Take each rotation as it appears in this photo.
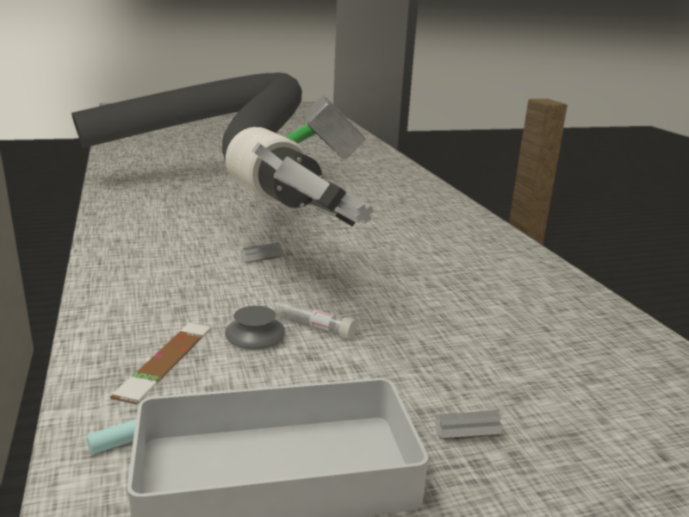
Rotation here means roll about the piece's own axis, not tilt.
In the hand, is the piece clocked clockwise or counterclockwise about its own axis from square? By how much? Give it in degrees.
22° clockwise
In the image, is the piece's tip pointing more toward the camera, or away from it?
toward
